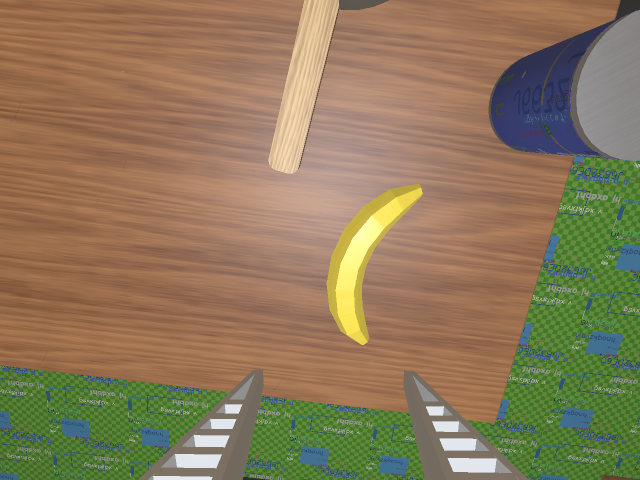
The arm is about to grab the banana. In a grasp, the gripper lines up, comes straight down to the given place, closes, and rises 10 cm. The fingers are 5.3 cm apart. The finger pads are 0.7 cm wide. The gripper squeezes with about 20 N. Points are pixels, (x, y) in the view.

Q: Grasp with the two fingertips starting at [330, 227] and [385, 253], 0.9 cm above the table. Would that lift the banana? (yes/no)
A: yes
